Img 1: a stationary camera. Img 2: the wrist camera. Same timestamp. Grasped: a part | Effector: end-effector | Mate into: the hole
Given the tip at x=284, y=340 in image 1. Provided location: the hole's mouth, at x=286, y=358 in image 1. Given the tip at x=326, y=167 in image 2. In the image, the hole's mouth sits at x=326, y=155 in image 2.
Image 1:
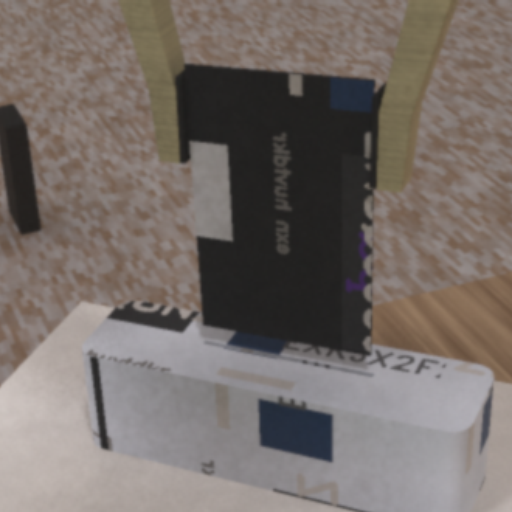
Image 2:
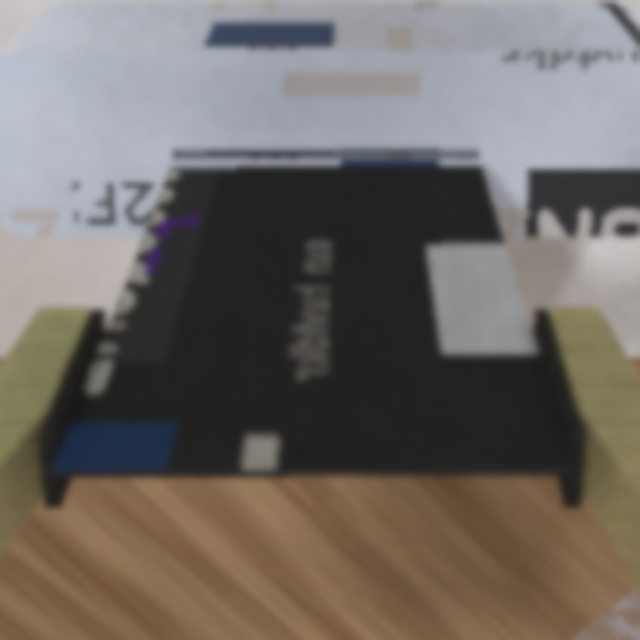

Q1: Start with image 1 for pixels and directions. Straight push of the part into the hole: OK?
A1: Yes. It's lined up and straight, so push it straight in.
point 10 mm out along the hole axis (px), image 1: x=285, y=330
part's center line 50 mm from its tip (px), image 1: x=280, y=192
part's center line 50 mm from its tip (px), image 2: x=320, y=307
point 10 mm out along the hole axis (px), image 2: x=324, y=176
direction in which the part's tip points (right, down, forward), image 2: [-0.01, -0.25, 0.97]
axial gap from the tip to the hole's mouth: 6.8 mm
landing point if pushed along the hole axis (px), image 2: x=327, y=153
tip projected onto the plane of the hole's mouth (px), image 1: x=285, y=358
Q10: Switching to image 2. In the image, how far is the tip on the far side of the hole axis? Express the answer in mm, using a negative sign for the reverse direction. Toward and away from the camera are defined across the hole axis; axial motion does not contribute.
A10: -0.3
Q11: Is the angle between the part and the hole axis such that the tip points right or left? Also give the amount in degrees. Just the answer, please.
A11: 0°
